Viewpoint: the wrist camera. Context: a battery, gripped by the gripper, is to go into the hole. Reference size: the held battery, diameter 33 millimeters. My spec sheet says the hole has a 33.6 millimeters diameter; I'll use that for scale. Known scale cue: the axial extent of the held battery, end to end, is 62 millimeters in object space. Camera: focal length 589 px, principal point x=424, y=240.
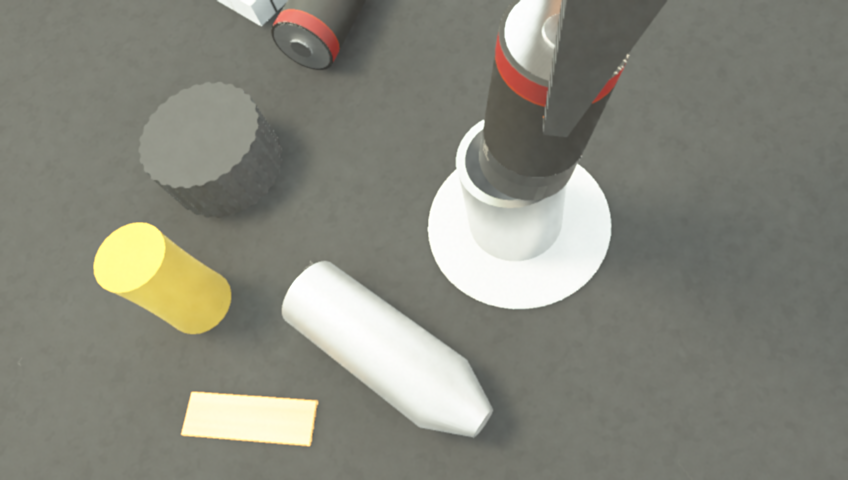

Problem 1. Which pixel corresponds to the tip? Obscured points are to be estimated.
x=526, y=157
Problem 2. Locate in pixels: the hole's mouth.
x=512, y=158
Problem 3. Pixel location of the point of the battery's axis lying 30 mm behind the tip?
x=542, y=107
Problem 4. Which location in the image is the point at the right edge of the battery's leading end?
x=574, y=159
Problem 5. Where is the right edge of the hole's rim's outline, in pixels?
x=561, y=155
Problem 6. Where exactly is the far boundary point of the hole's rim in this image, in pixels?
x=511, y=118
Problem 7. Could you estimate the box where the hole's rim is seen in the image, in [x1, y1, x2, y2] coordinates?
[464, 119, 560, 200]
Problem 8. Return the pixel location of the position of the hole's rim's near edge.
x=513, y=200
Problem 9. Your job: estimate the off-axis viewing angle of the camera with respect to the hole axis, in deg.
32°
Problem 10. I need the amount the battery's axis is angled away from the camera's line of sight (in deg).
31°
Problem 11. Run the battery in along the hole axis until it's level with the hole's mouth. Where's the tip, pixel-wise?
x=526, y=161
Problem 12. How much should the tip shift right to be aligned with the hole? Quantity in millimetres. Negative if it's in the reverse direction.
-5
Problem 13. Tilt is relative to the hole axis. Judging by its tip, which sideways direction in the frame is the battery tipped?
Left
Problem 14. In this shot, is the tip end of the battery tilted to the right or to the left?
It's tilted to the left.
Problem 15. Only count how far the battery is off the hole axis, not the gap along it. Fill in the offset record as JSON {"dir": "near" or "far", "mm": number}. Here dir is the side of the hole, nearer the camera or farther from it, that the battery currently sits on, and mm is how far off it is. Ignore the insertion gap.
{"dir": "near", "mm": 2}
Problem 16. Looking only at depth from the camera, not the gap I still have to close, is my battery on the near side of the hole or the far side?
It's on the near side.
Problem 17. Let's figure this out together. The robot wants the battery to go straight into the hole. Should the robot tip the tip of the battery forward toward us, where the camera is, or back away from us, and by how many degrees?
Forward toward us, 2 degrees.
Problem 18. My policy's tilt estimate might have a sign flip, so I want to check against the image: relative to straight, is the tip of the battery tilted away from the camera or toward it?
The tip is tilted away from the camera.
